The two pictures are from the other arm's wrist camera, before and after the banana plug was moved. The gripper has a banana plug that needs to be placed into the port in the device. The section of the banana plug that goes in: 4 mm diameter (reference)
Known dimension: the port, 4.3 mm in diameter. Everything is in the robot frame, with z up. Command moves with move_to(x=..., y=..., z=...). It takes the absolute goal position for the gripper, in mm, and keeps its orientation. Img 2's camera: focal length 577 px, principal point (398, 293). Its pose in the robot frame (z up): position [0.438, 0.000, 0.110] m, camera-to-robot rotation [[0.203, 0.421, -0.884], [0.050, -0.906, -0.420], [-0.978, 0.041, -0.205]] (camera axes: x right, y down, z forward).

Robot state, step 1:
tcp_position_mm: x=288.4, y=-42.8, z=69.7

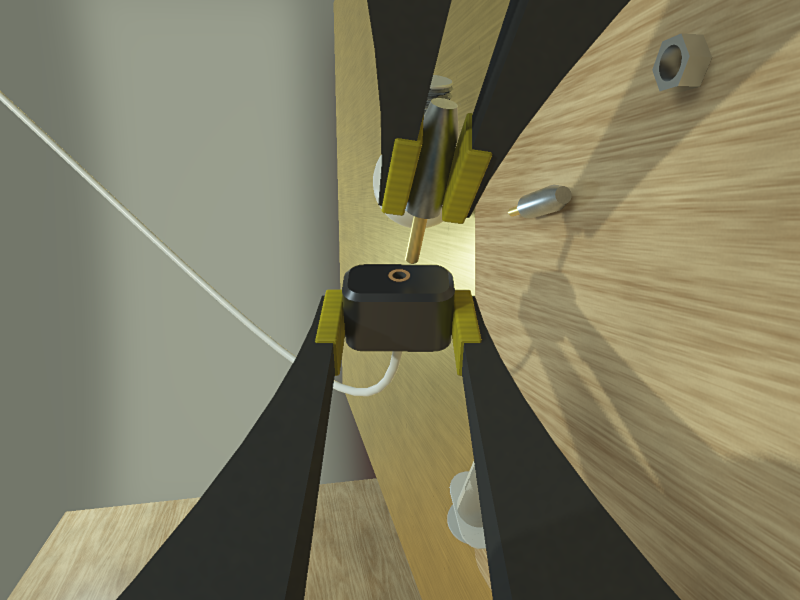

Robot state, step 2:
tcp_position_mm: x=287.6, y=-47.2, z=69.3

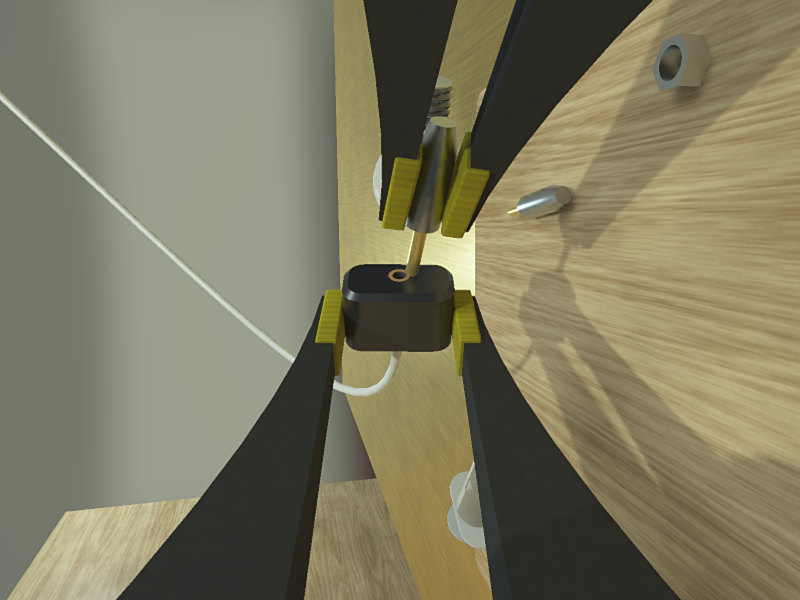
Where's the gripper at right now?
x=287.6, y=-47.2, z=69.3
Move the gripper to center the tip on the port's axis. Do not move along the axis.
move_to(x=287.1, y=-47.4, z=72.9)
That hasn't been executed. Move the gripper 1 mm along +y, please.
move_to(x=287.6, y=-46.2, z=69.3)
